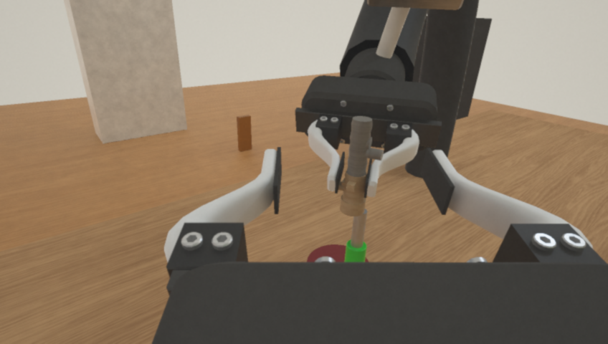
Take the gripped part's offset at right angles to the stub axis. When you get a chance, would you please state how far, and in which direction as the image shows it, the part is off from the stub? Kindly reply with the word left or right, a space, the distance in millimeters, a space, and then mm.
left 5.8 mm
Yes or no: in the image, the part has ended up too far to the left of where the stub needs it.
Yes
